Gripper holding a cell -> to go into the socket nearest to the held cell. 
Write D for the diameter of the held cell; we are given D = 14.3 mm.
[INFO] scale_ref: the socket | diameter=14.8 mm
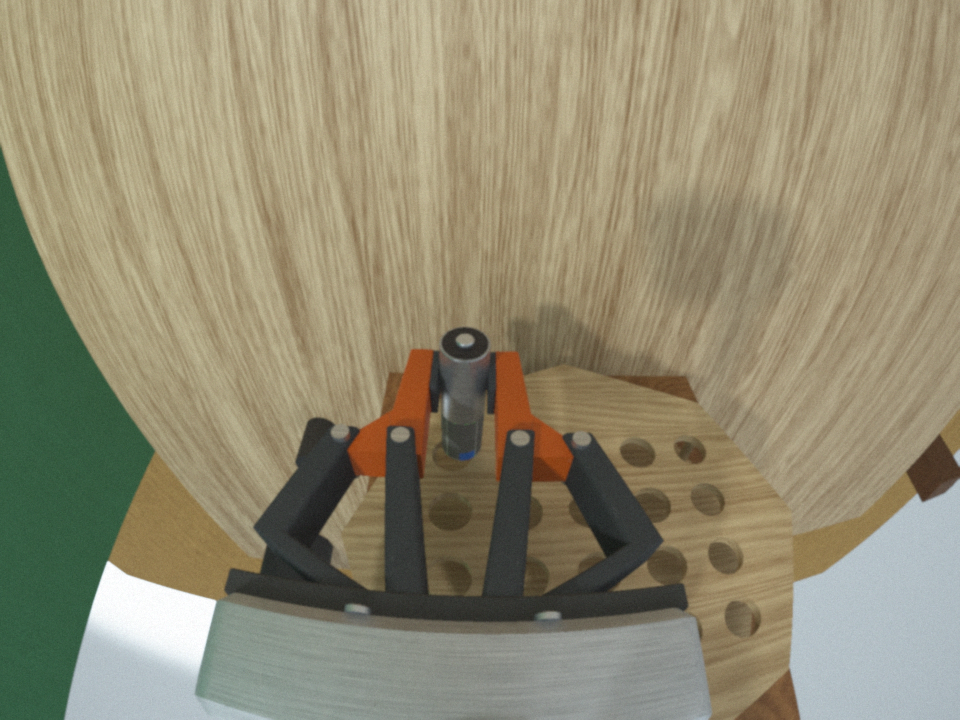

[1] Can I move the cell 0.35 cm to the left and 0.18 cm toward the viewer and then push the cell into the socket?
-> Not yet. Tilt the cell's back end 4° away from the viewer, pivoting on its tip. Then make that move, and slide it straight in.
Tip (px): (461, 444)
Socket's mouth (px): (452, 454)
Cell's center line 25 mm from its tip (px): (463, 400)
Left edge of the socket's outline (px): (431, 454)
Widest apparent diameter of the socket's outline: 40 px
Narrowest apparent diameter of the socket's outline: 32 px
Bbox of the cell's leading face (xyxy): [441, 428, 481, 460]
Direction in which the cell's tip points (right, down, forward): [-0.05, 0.70, 0.71]
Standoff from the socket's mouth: 0.37 cm
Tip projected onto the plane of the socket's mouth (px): (461, 450)
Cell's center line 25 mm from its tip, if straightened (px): (461, 396)
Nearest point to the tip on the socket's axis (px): (451, 448)
